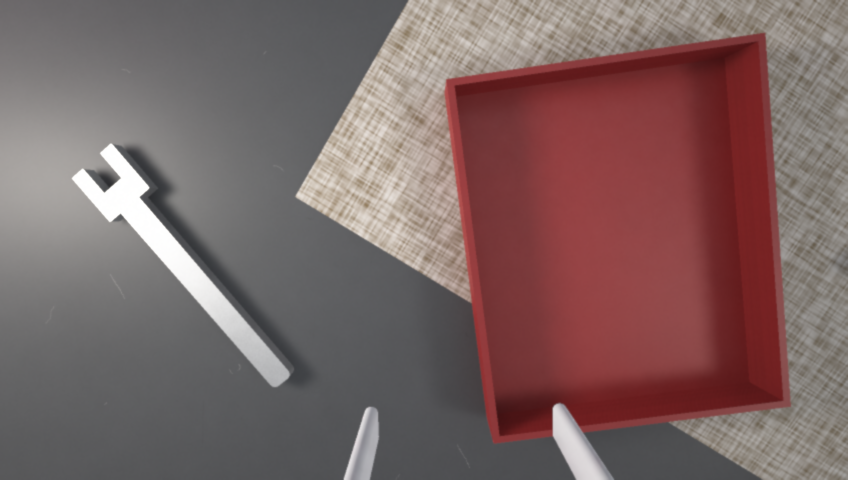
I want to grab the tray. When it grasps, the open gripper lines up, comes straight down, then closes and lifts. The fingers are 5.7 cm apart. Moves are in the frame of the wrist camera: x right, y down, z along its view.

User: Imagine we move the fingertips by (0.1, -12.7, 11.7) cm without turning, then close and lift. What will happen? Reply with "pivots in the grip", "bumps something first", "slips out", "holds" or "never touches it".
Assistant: holds

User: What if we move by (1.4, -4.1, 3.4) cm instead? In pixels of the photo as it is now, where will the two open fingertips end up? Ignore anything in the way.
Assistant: (420, 287) and (560, 284)

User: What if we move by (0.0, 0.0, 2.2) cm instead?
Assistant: (384, 399) and (534, 396)

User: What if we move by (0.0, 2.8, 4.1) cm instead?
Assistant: (388, 449) and (523, 447)

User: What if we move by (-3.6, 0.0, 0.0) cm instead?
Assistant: (270, 424) and (443, 421)

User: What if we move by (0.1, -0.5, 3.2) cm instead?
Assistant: (389, 378) and (530, 375)

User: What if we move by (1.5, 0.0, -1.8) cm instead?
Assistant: (422, 452) and (624, 449)

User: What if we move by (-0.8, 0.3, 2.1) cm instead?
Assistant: (363, 407) and (514, 405)

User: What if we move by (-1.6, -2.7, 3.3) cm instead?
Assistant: (347, 322) and (488, 319)
